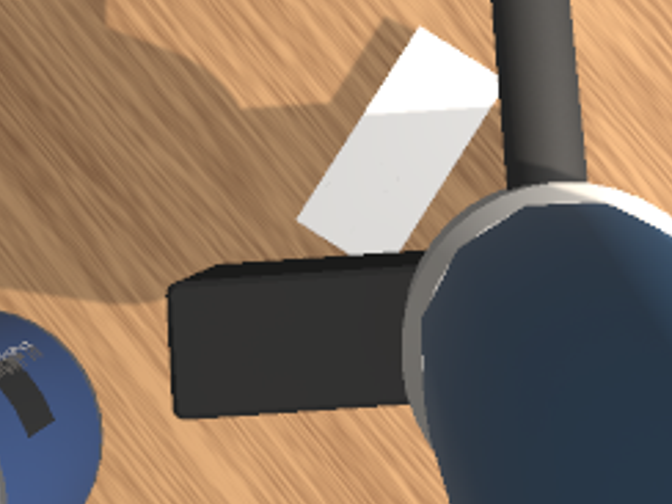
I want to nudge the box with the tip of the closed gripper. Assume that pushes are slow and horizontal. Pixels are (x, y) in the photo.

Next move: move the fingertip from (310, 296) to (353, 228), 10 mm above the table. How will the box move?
It slides along with almost no turn.

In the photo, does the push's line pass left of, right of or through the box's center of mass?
Through it

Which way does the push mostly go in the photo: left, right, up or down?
up
